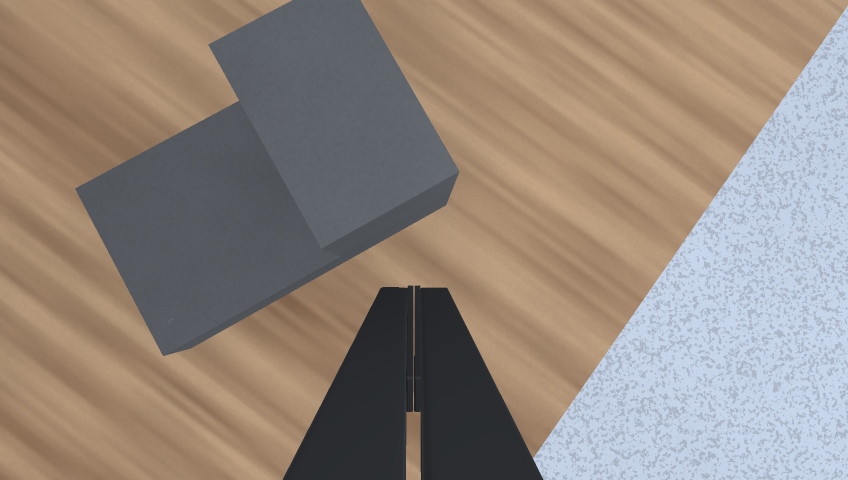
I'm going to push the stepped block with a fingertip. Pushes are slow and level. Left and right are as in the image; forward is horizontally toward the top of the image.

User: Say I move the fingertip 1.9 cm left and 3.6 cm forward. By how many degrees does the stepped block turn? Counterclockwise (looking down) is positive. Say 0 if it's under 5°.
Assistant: 17

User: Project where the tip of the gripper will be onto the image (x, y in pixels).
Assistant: [343, 162]

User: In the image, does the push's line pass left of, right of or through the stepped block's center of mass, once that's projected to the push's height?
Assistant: Right of it
